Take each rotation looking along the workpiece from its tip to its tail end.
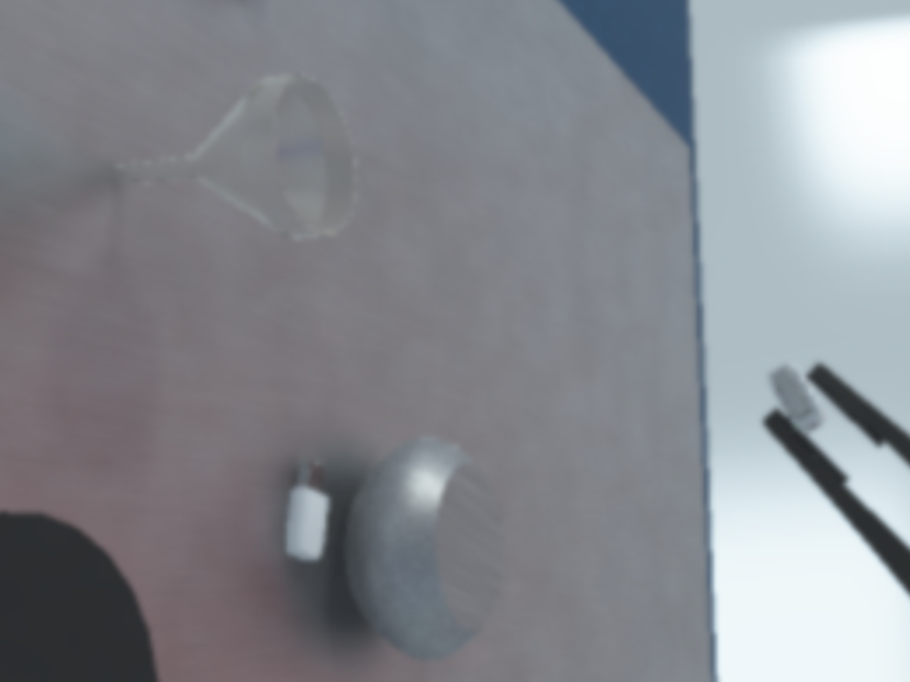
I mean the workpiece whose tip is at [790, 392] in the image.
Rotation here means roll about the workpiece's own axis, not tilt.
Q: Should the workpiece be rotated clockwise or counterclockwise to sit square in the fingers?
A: Counterclockwise
